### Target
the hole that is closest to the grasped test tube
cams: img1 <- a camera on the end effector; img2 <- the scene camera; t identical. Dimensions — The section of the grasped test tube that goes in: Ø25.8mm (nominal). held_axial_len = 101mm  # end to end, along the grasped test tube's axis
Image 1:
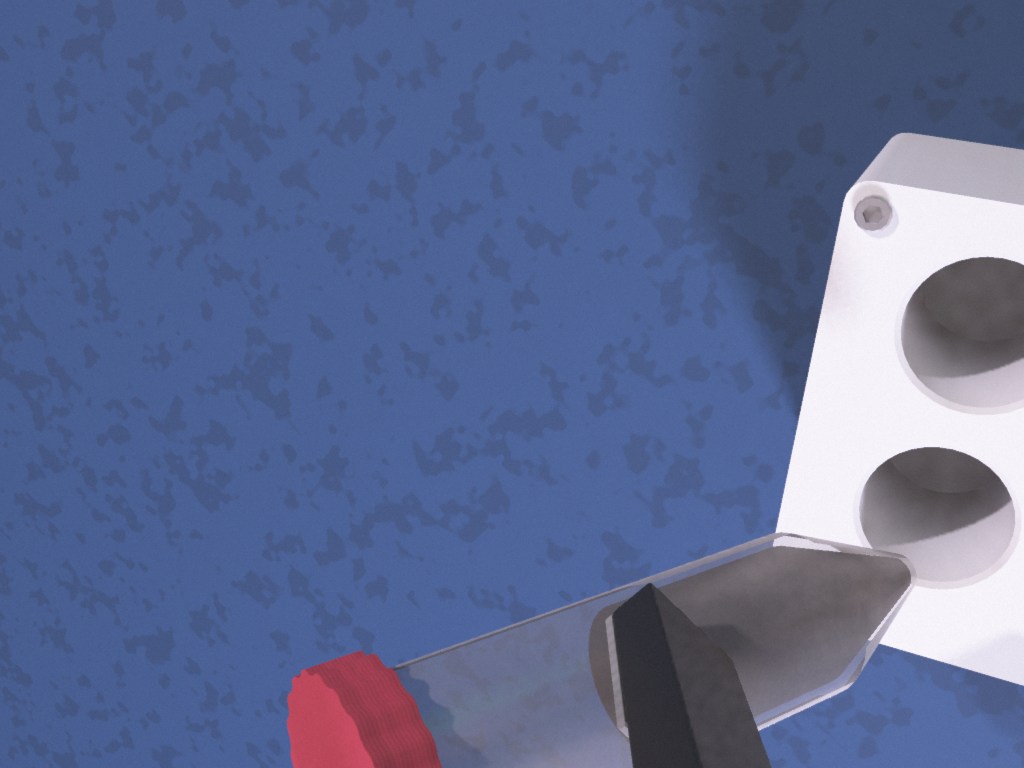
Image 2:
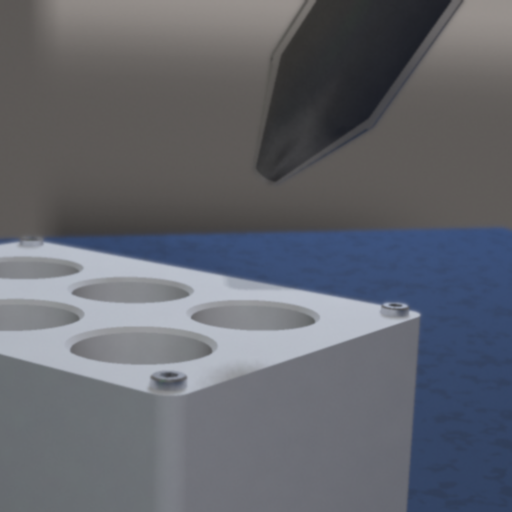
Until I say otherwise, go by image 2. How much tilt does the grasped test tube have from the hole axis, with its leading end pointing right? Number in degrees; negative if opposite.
-29.5
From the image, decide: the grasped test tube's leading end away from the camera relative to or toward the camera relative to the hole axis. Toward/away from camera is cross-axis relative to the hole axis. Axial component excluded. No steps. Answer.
toward
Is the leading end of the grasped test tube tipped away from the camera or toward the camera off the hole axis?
away
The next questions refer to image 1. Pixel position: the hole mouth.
[934, 517]
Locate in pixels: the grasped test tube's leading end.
[900, 572]
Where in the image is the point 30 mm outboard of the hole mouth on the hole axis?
[923, 591]
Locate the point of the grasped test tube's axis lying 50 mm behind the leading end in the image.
[666, 667]
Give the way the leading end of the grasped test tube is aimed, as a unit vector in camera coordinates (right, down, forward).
[0.84, -0.19, 0.51]
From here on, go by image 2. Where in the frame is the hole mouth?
[253, 314]
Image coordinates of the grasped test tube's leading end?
[264, 176]
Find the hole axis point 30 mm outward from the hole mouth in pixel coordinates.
[257, 180]
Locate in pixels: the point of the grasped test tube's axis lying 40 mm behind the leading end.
[370, 20]
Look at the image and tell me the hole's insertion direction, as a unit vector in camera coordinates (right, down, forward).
[-0.05, 0.97, 0.25]
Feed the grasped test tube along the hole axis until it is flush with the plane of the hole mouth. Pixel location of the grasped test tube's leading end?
[259, 319]
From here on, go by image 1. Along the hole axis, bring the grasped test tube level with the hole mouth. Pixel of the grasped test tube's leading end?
[915, 497]
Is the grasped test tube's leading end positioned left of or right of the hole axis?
left
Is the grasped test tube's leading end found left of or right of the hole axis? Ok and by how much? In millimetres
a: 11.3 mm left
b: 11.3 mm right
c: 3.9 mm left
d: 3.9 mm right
c
